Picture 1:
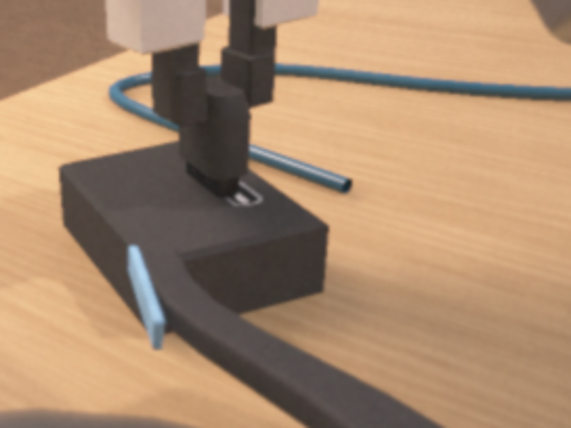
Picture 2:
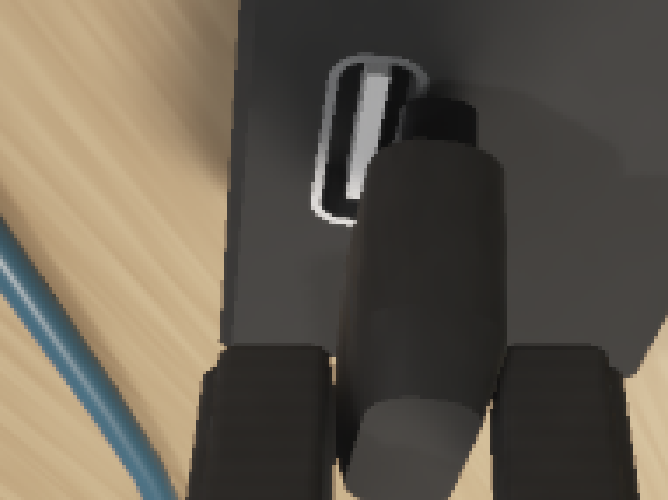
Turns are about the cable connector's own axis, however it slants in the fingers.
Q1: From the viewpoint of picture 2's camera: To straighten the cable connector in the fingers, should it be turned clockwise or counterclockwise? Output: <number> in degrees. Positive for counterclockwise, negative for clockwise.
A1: 9

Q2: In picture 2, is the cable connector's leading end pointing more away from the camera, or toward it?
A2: away

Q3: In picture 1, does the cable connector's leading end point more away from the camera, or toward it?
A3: away

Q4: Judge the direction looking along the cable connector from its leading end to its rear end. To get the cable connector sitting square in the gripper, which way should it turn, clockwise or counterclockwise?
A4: clockwise
